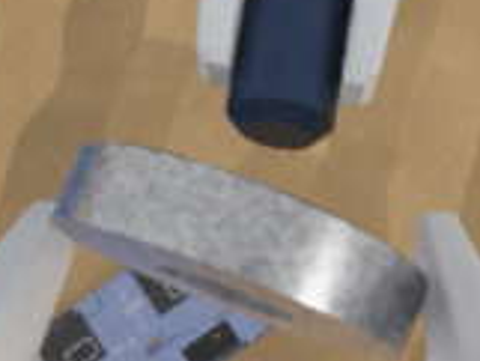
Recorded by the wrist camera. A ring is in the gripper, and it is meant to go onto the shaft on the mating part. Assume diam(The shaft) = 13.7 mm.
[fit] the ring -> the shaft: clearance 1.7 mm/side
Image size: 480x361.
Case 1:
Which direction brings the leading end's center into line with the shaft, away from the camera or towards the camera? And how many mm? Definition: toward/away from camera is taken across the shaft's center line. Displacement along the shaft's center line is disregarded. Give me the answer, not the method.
Away, 2.1 mm
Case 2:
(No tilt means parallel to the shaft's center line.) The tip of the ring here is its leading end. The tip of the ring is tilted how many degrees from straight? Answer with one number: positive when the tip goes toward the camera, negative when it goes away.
+4°
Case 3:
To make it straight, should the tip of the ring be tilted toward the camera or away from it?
The tip should be tilted 4° away from the camera.
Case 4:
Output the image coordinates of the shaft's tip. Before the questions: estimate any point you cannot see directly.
[276, 135]
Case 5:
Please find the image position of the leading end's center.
[253, 222]
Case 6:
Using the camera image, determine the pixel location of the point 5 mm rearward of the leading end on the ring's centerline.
[238, 261]
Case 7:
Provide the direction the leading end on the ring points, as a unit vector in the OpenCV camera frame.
[0.36, -0.92, 0.13]
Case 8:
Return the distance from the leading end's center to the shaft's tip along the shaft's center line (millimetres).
11.9 mm
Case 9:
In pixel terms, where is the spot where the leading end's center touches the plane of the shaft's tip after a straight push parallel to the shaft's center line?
[269, 128]
